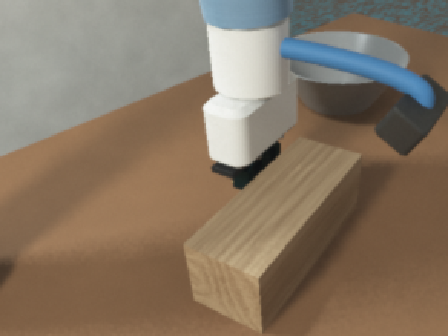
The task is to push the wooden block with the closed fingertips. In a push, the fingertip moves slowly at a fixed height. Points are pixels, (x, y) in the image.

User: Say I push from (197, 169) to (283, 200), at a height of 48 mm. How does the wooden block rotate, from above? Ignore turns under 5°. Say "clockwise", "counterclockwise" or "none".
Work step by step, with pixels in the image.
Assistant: In the image, it goes mostly right.
The center of mass is at (283, 222). Projected to the push's height, it's at (282, 200).
The push's line passes through the center of mass.
Pushing right, through the center of mass, slides it with almost no turn.
Answer: none
